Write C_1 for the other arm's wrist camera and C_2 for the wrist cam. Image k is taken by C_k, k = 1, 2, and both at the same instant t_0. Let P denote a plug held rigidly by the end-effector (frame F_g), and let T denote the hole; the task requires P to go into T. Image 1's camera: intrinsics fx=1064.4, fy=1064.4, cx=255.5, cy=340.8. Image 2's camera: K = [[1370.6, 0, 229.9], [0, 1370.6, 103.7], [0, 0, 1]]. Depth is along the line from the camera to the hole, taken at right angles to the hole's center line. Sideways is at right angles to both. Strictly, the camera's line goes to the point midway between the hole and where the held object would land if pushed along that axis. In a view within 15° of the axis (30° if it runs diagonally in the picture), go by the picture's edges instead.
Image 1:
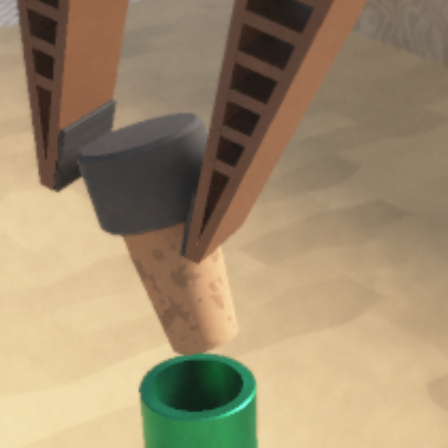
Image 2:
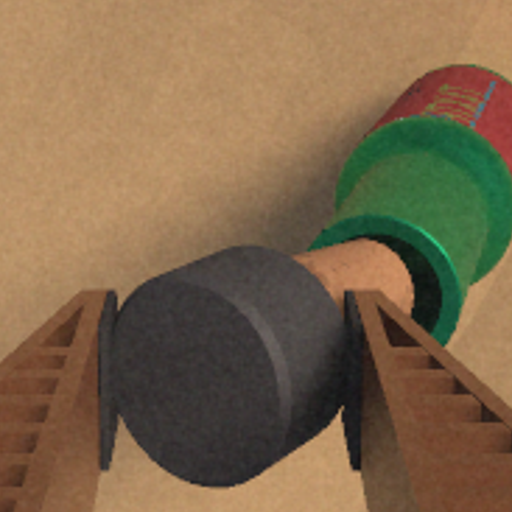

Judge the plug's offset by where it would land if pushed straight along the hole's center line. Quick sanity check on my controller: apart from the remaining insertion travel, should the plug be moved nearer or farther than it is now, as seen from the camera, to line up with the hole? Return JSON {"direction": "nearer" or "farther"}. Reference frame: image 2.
{"direction": "farther"}
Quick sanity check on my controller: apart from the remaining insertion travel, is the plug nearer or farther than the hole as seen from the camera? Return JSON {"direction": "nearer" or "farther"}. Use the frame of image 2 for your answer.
{"direction": "nearer"}
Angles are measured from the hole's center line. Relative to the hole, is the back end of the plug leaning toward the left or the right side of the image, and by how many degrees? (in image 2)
Toward the left side, 16 degrees
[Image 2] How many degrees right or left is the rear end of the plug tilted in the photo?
16° left.
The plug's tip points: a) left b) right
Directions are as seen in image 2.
b
